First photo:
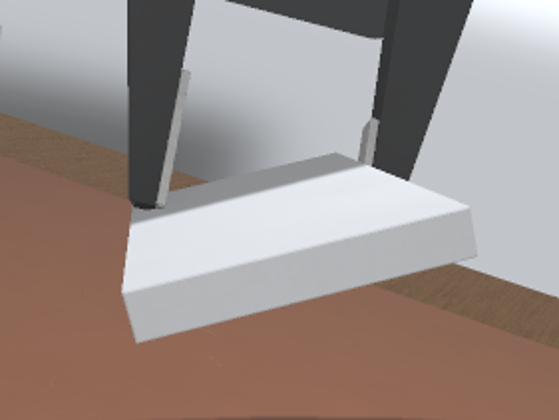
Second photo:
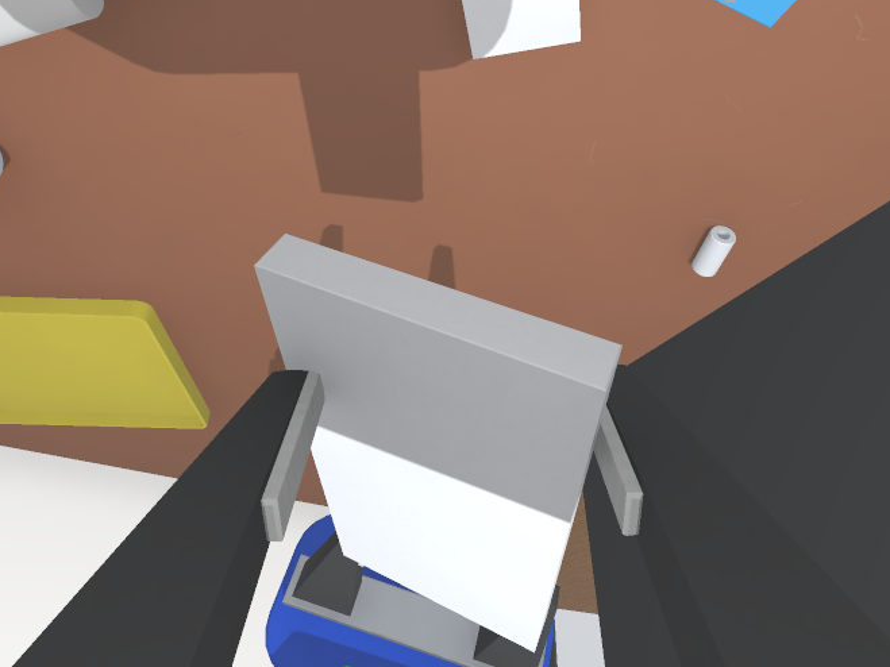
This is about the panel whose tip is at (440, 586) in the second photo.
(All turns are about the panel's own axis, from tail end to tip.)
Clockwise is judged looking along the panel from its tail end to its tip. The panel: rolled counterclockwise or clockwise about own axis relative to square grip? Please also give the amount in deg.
clockwise, 26°
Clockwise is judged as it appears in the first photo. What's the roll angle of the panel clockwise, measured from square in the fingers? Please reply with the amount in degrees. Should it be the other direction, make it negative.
-26
